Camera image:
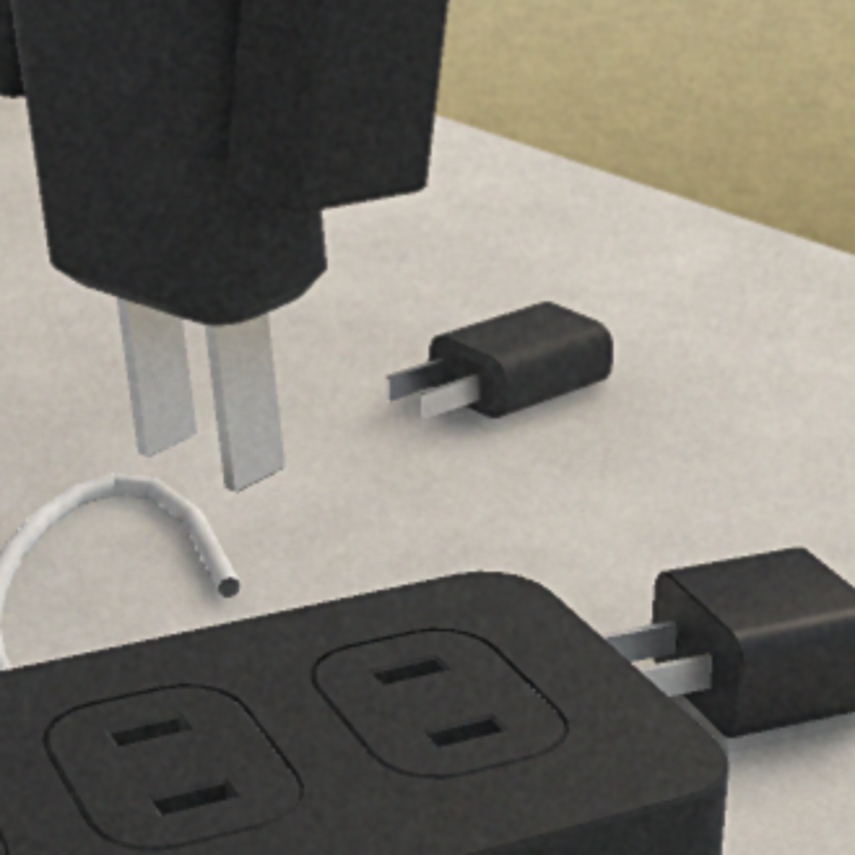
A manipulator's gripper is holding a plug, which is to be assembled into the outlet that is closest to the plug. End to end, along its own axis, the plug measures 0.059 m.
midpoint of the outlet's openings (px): (170, 762)
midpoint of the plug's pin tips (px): (211, 463)
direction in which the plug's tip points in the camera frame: [0.10, 0.93, 0.34]
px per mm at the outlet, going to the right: 10.1
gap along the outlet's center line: 31.9 mm
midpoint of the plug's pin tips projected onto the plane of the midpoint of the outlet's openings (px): (213, 751)
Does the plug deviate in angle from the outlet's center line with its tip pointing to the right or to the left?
right
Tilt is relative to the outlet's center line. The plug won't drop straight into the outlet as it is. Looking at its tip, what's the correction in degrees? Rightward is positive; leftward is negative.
-6°
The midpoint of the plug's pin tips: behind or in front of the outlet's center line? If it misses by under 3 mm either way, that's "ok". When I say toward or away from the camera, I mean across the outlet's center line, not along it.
ok
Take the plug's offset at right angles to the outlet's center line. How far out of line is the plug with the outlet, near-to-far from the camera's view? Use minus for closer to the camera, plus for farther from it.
+1.7 mm
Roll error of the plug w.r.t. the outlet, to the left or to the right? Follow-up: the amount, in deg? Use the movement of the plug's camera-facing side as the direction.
right, 20°
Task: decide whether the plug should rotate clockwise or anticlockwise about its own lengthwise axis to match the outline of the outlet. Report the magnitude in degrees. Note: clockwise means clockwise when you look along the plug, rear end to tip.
clockwise, 20°
